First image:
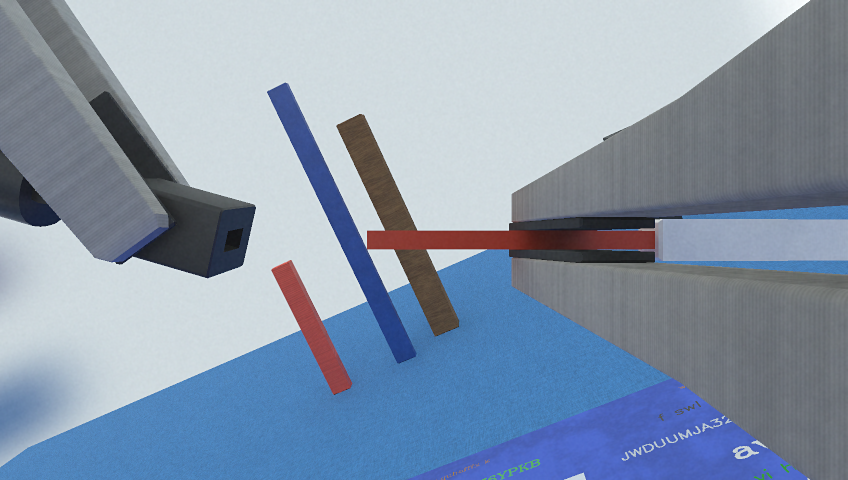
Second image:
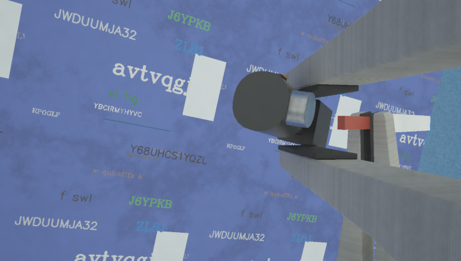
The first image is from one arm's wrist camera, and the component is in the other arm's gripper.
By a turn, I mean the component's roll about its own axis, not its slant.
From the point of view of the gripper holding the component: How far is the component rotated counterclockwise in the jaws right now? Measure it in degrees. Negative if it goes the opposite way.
-8
